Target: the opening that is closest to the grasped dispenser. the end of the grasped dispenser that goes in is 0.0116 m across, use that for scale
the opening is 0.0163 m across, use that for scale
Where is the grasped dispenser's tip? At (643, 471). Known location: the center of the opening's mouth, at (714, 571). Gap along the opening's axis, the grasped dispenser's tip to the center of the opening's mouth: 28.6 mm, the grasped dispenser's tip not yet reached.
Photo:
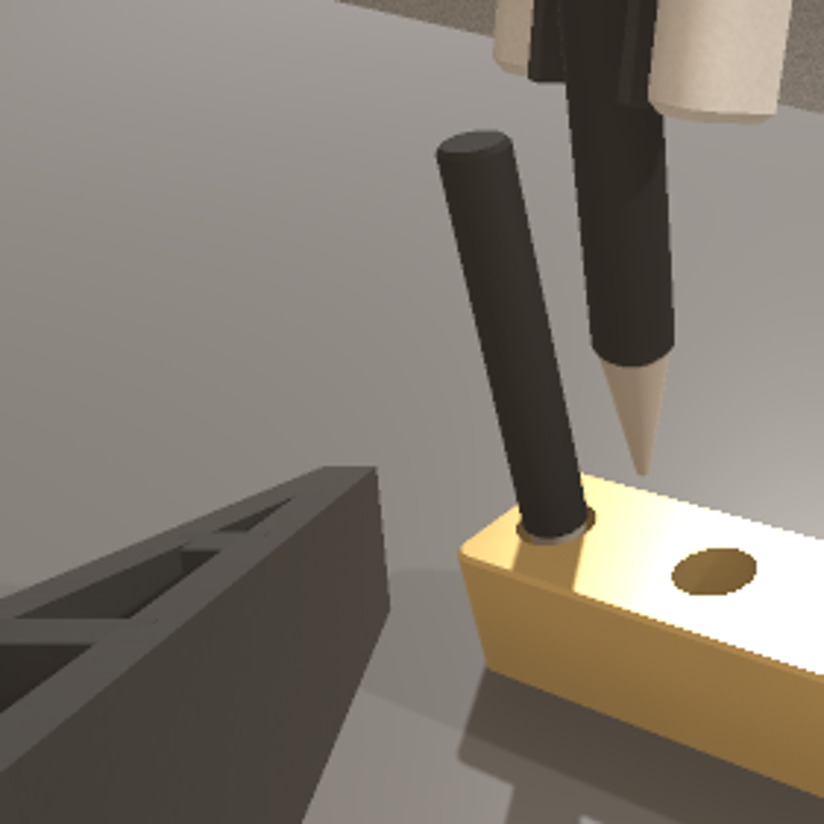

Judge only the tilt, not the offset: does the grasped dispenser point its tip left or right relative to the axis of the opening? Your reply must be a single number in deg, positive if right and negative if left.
-5
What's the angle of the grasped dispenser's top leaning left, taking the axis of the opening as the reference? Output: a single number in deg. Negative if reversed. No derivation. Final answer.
-5
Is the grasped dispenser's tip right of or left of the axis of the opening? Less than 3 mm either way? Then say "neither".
Left
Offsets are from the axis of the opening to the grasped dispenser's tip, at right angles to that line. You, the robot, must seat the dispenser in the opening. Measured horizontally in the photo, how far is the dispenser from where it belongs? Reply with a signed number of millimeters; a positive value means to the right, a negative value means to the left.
-9.6 mm
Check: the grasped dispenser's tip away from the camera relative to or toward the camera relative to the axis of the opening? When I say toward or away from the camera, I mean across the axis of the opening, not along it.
Toward
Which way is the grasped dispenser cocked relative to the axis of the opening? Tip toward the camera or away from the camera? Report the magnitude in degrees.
12 degrees away
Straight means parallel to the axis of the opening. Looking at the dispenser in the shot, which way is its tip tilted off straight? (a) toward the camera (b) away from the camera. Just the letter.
b
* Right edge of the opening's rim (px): (758, 564)
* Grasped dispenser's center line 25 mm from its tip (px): (634, 351)
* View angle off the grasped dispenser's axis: 49 degrees
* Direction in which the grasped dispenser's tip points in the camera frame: [0.00, 0.70, 0.71]
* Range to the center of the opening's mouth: 28.1 cm
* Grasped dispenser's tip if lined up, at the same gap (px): (694, 436)
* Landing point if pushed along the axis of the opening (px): (667, 608)
